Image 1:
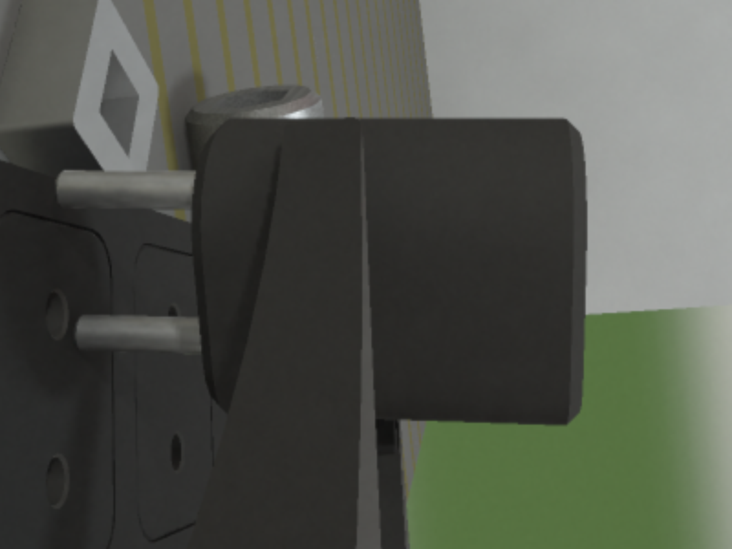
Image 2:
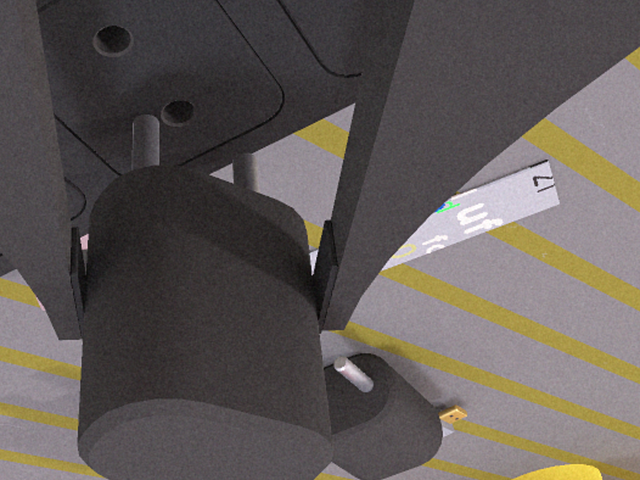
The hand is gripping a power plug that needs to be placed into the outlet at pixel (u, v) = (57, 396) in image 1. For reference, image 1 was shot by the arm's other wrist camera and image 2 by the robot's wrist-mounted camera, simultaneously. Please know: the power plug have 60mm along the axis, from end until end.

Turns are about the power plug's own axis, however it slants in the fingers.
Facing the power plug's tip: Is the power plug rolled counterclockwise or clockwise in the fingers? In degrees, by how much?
counterclockwise, 28°

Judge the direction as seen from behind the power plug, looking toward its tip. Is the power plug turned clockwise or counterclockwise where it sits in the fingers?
clockwise

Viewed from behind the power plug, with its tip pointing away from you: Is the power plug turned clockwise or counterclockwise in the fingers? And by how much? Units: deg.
clockwise, 28°

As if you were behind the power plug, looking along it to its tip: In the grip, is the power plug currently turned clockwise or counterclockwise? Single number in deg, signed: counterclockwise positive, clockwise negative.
-28
